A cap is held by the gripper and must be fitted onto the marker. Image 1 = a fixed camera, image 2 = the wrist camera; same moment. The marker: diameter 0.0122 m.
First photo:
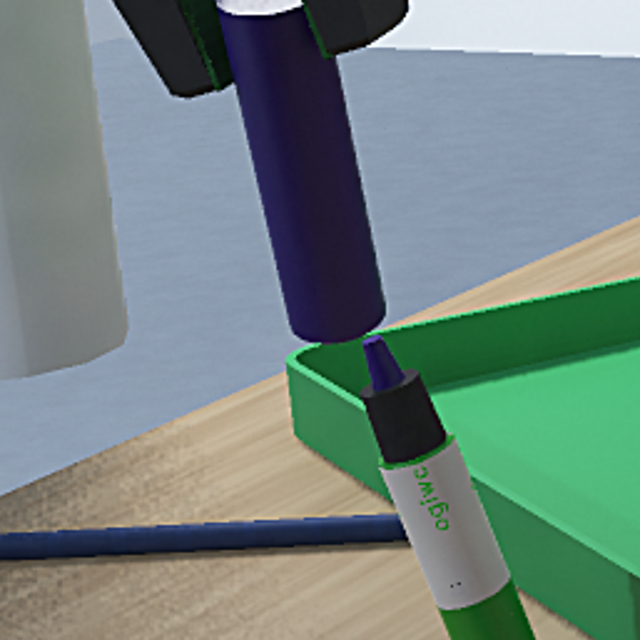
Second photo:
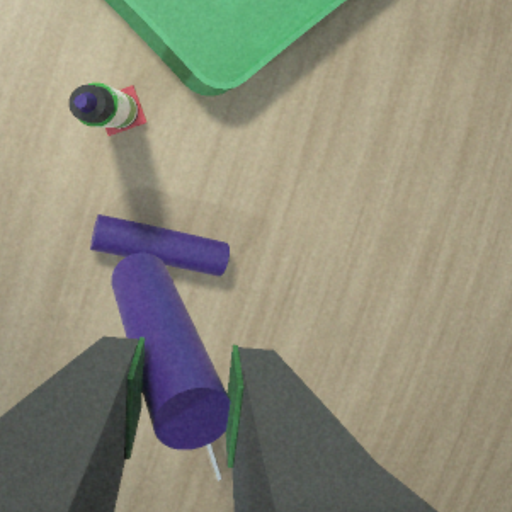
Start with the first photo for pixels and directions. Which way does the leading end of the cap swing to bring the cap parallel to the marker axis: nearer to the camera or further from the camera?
nearer
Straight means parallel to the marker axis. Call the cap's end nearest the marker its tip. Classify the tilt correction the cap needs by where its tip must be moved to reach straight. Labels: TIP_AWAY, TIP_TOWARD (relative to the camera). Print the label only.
TIP_TOWARD
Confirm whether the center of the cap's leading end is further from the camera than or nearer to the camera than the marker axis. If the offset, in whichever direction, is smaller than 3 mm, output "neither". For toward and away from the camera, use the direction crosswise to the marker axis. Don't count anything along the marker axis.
nearer
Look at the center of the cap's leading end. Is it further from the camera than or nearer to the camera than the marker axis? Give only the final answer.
nearer
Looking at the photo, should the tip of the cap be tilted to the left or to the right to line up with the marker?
To the right.
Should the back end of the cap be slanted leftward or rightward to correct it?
It should be slanted leftward.
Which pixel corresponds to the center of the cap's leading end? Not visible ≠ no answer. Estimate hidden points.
(338, 317)
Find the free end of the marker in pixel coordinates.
(371, 339)
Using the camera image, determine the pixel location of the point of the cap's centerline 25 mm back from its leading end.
(308, 177)
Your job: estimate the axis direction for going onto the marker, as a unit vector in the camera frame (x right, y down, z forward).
[0.32, 0.90, 0.30]
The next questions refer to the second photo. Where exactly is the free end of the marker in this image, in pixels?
(80, 101)
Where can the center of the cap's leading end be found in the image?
(139, 278)
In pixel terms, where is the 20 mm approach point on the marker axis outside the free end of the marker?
(63, 97)
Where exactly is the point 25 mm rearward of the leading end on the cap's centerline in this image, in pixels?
(159, 330)
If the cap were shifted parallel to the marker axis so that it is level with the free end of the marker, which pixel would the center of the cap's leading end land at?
(146, 262)
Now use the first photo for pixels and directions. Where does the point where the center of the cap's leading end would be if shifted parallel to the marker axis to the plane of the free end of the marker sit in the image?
(381, 422)
